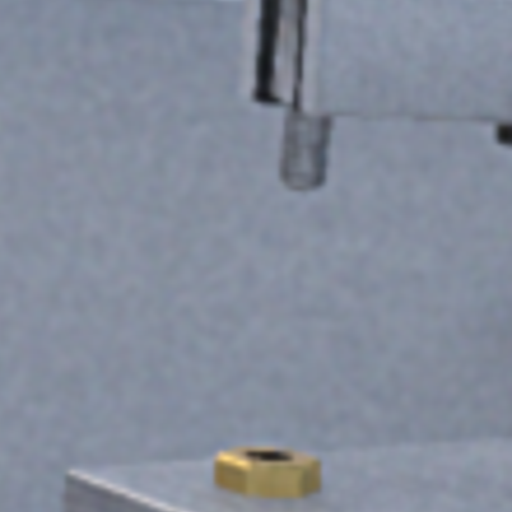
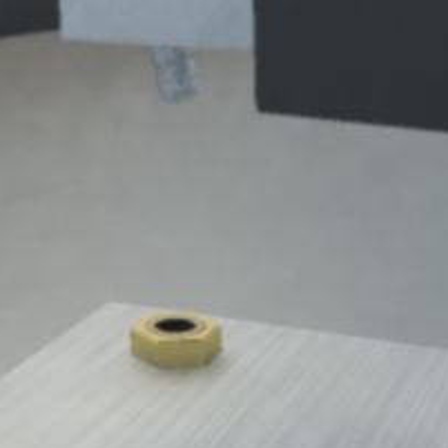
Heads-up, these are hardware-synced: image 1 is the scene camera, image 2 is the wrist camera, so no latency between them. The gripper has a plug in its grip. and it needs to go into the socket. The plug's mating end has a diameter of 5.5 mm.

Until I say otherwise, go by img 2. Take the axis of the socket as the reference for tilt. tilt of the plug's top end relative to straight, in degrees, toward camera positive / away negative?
+7°
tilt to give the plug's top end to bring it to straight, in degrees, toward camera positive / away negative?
-7°
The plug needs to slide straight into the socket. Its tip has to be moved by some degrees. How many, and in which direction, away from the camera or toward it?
7 degrees, toward the camera.
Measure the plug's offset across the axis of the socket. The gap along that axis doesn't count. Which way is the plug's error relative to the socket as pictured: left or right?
Right
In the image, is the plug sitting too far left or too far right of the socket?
Right
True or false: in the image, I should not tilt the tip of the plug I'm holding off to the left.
False
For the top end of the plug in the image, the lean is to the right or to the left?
left
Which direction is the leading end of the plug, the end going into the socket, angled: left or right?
right
